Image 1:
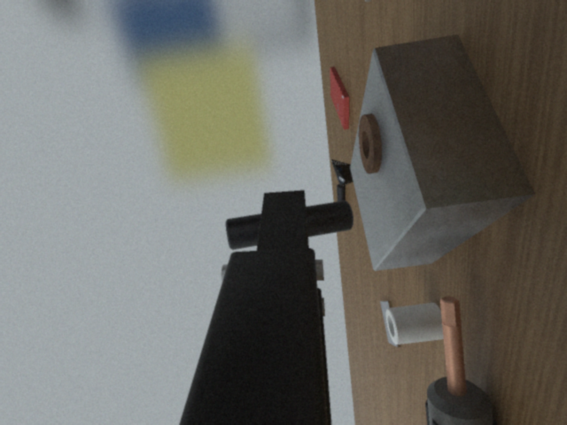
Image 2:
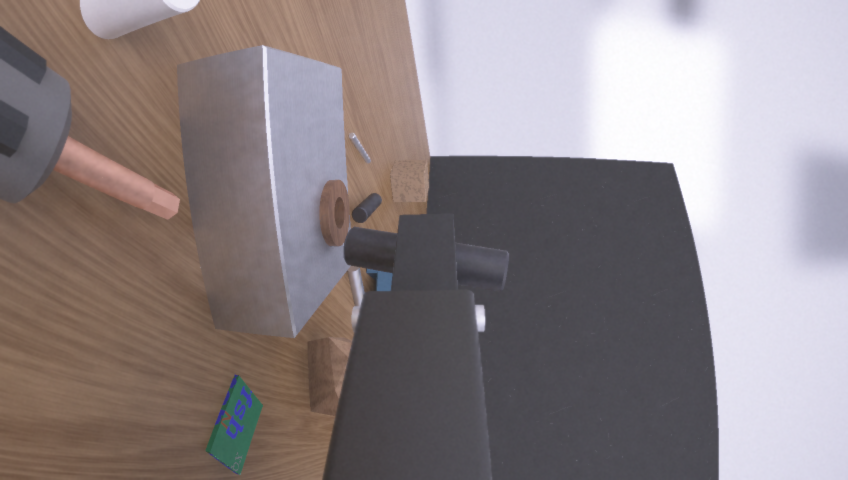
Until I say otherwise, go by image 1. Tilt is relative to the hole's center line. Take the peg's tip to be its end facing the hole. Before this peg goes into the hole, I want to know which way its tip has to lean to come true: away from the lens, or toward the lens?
Toward the lens
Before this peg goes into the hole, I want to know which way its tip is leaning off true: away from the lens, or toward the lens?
Away from the lens
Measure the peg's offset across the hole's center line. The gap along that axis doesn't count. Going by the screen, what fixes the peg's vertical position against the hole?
Bring it higher
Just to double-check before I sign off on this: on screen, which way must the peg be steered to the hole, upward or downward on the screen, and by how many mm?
Upward, 27.3 mm
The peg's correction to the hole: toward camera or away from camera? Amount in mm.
Away from camera, 16.8 mm.
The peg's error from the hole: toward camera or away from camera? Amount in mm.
Toward camera, 16.8 mm.
